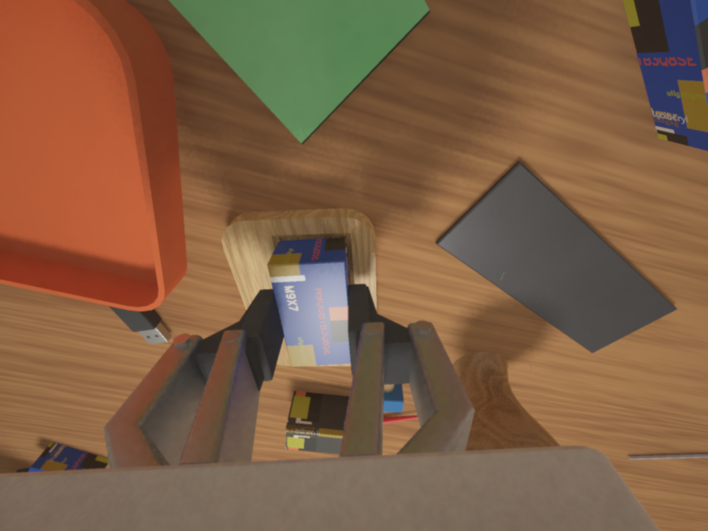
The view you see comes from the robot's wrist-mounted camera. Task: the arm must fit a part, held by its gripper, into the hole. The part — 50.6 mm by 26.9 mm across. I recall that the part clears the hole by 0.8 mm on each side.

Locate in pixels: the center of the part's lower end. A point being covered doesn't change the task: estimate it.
[319, 290]

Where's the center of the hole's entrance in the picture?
[319, 288]

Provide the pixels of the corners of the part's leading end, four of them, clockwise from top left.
[280, 241], [344, 237], [352, 330], [299, 333]

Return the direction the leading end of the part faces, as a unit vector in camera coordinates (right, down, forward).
[-0.02, -0.50, 0.87]

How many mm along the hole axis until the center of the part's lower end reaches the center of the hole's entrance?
3.2 mm

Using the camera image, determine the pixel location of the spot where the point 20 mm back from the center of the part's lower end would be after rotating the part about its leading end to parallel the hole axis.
[312, 323]

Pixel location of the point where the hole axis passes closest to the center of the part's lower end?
[318, 292]

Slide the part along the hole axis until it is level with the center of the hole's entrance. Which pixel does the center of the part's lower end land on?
[320, 285]

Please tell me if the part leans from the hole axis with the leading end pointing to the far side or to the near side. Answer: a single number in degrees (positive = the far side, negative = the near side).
5.9

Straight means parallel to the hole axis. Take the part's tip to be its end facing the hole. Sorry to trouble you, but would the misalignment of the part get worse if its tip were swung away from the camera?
Yes

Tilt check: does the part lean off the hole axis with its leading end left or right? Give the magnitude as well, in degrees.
Left, 1.8°

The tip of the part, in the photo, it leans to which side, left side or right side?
left

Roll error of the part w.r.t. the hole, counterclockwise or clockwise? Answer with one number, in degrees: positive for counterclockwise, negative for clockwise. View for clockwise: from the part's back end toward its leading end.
0.0

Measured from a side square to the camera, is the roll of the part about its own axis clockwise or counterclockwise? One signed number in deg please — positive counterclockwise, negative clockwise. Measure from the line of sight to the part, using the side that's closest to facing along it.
13.8

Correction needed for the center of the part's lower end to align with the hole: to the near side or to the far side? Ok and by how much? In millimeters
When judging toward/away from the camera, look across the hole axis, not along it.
Far side, 1.6 mm
